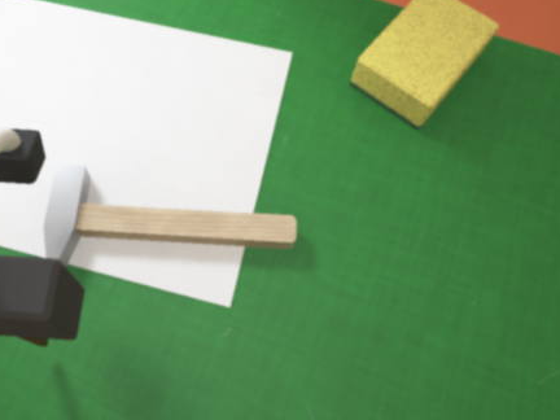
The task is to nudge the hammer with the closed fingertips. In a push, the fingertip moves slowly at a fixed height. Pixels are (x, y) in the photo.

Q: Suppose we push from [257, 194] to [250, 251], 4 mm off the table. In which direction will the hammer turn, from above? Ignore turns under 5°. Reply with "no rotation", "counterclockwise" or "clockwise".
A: clockwise

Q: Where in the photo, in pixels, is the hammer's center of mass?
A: [78, 215]

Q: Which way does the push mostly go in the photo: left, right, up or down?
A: down
